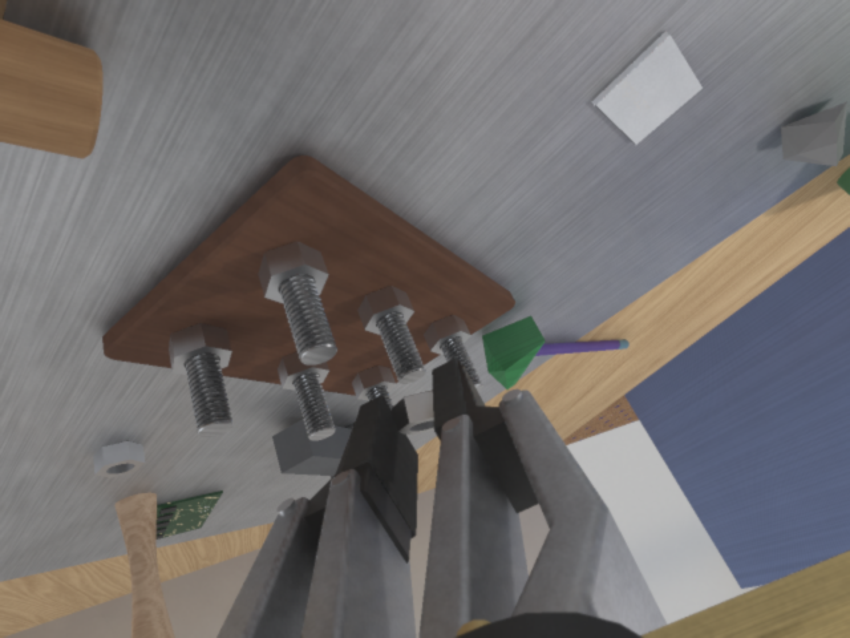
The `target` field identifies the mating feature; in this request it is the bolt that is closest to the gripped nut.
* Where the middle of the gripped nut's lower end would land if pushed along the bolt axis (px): (410, 378)
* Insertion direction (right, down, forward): [-0.36, -0.82, 0.44]
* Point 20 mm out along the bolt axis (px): (435, 433)
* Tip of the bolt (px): (412, 377)
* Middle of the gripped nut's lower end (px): (419, 400)
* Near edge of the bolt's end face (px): (410, 372)
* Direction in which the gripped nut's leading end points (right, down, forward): [-0.23, -0.88, 0.42]

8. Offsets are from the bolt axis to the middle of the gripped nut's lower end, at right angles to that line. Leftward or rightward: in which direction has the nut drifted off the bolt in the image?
Leftward

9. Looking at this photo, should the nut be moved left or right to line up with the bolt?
It should be moved right.

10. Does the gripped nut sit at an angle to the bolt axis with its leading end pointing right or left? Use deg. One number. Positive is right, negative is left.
8

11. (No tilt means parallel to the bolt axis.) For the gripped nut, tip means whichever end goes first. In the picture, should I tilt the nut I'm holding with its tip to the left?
Yes
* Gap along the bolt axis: 8.3 mm
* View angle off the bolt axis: 69°
